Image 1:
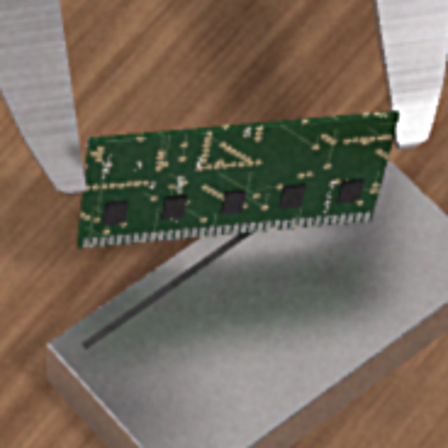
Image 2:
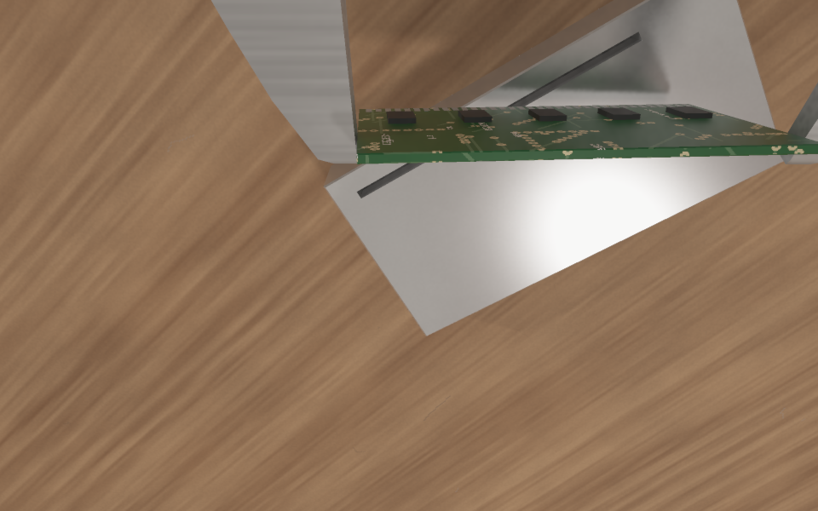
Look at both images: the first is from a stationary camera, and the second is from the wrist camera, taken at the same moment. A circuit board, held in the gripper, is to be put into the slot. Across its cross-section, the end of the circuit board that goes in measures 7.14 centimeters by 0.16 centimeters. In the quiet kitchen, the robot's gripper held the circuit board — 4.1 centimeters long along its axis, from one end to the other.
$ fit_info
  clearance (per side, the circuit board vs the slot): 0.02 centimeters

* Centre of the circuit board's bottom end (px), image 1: (224, 232)
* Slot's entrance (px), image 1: (199, 265)
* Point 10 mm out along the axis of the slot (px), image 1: (202, 243)
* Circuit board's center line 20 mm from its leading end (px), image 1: (234, 182)
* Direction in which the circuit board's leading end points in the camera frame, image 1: [-0.04, 0.55, 0.83]
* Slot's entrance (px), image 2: (491, 120)
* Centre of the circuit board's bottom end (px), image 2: (526, 110)
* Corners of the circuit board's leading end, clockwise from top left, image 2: (366, 108), (681, 103), (679, 111), (366, 116)
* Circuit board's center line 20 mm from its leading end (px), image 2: (554, 127)
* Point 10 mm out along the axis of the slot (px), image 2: (498, 130)
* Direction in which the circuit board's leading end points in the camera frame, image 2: [-0.07, -0.39, 0.92]
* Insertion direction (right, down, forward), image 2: [-0.01, -0.44, 0.90]
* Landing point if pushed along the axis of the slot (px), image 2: (519, 103)
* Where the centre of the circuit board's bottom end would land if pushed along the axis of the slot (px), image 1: (222, 248)
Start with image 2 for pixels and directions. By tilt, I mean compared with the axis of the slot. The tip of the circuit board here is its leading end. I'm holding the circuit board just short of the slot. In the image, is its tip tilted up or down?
Down
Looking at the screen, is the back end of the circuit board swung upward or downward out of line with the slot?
upward
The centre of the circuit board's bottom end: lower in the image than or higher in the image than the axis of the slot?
Higher
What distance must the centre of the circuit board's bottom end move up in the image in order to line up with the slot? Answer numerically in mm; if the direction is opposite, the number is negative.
-3.8
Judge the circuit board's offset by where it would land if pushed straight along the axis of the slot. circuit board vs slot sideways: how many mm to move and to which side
6.2 mm, left
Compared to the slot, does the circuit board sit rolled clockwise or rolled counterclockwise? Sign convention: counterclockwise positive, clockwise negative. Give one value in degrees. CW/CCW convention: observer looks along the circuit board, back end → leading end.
-30.0
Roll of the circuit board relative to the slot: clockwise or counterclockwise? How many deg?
30.0 deg clockwise
